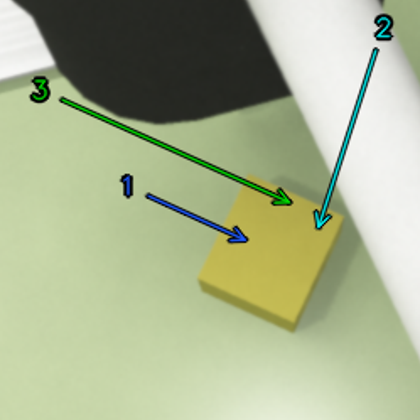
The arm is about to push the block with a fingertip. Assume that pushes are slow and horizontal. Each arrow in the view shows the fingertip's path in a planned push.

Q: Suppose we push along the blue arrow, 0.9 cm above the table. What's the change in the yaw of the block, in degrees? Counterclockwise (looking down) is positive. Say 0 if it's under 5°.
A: 0
